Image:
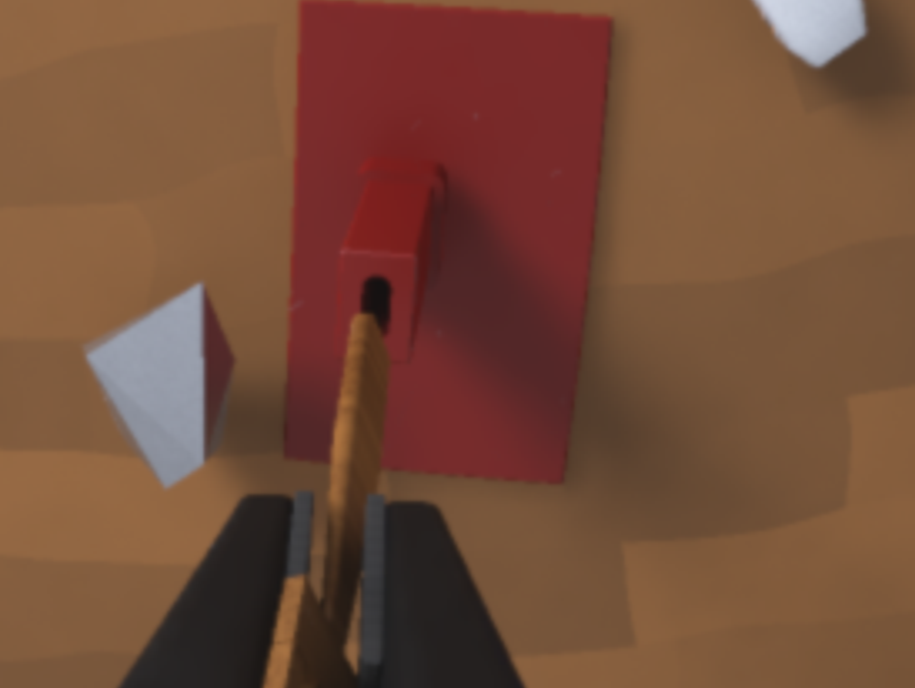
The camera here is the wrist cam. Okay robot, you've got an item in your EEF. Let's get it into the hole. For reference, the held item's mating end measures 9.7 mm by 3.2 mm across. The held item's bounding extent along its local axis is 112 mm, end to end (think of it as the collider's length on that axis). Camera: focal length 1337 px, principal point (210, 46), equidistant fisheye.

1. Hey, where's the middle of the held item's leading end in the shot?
(372, 330)

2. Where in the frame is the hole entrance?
(375, 308)

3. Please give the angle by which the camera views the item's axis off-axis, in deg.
26 deg

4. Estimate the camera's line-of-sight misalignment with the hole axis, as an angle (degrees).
23 deg

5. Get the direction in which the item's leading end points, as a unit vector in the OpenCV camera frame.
[0.16, -0.23, 0.96]

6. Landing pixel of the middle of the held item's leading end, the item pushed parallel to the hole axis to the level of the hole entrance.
(378, 307)

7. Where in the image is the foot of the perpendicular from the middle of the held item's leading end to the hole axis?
(369, 331)

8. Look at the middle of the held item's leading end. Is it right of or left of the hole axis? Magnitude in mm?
Right, 0.5 mm

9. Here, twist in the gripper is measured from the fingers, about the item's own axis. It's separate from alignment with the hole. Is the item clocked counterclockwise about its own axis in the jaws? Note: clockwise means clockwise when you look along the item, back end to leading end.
Yes

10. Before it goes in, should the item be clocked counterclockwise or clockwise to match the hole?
clockwise

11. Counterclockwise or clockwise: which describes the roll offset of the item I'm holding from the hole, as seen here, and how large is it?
Counterclockwise, 25°.

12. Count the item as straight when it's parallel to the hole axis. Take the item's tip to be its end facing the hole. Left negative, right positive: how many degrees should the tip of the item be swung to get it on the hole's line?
4°

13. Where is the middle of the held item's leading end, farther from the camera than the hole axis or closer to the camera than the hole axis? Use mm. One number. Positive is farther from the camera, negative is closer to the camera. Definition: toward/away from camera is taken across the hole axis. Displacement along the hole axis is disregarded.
-0.3
